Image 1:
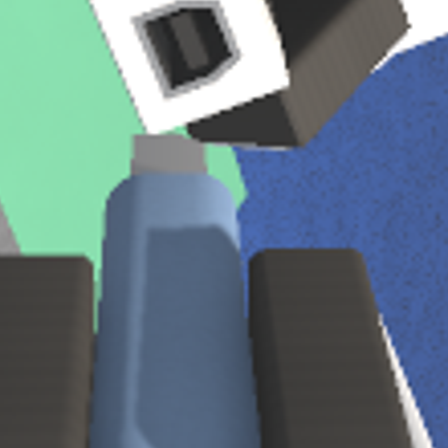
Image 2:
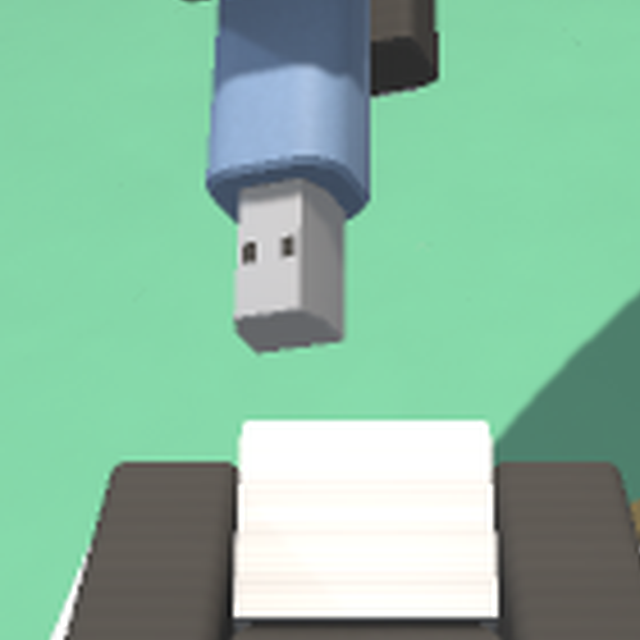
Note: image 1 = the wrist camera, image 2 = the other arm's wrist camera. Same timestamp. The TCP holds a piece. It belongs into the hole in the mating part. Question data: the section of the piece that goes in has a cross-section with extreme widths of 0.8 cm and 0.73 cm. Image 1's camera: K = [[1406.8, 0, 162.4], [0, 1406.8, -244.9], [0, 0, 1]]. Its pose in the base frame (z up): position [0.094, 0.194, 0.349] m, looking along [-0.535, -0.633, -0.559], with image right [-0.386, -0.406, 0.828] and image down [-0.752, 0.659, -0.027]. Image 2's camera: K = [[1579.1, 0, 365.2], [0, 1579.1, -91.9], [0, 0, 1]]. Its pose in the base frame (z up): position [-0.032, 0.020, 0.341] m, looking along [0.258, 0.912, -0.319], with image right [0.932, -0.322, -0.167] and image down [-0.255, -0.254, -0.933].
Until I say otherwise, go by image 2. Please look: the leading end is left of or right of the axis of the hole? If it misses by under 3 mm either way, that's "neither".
left

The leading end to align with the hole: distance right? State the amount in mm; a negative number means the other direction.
6.6

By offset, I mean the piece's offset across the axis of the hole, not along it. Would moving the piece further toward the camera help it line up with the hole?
Yes

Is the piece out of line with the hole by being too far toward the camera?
No

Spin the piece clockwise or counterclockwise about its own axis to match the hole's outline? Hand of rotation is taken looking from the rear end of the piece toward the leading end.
counterclockwise

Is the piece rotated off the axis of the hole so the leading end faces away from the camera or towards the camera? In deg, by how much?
0 degrees
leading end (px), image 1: [169, 168]
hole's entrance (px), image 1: [189, 44]
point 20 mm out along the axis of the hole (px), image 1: [194, 132]
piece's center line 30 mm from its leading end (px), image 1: [173, 356]
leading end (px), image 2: [283, 332]
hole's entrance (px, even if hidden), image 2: [365, 459]
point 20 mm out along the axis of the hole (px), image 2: [365, 214]
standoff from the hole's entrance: 11.9 mm
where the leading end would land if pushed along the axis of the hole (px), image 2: [278, 481]
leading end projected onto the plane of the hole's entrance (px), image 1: [168, 113]

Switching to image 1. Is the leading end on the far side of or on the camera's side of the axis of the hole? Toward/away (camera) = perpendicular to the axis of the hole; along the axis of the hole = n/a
far side

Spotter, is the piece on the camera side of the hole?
No
